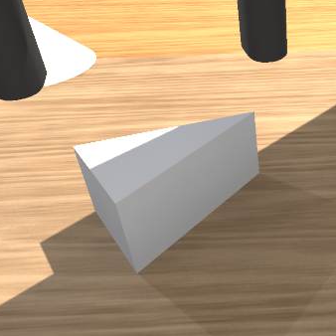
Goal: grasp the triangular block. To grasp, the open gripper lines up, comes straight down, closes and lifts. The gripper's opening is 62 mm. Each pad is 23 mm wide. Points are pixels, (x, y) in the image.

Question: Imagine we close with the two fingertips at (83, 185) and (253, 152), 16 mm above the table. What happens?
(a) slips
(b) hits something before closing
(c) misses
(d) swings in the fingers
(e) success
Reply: b
